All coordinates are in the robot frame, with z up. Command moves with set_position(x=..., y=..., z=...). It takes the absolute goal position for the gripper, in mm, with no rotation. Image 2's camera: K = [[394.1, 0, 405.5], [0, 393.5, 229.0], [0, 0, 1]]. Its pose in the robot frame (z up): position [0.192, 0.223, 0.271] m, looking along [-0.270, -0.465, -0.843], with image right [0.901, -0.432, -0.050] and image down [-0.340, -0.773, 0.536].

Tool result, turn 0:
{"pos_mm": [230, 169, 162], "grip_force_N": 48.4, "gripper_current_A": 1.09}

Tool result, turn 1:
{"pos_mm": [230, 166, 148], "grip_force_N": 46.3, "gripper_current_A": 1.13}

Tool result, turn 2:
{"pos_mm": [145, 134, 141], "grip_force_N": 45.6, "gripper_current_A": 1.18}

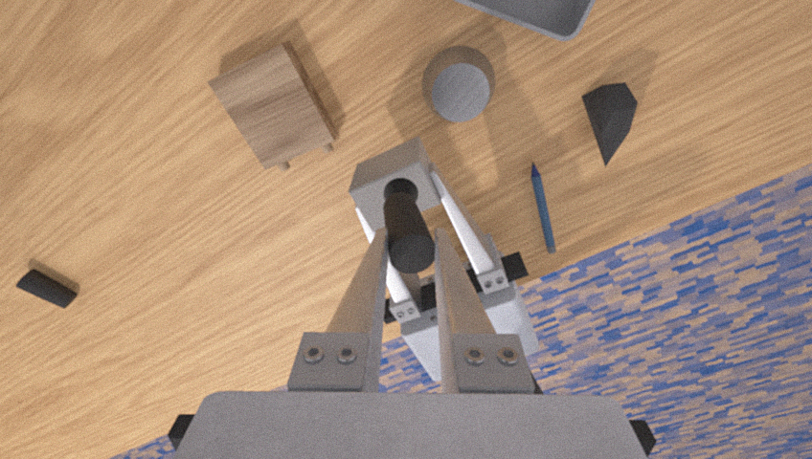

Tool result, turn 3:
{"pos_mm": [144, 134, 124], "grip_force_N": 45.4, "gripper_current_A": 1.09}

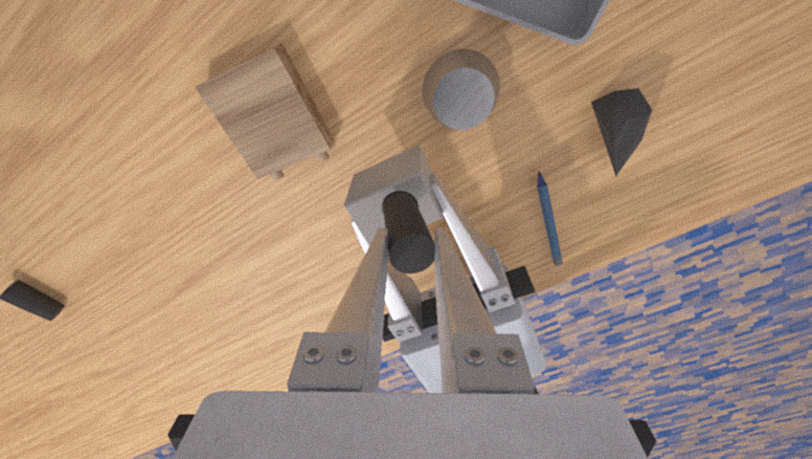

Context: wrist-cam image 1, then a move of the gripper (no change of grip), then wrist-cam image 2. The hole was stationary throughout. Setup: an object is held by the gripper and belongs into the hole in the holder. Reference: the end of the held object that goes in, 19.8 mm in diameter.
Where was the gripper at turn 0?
[230, 169, 162]
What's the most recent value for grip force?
45.4 N
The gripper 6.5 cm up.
set_position(x=144, y=134, z=189)
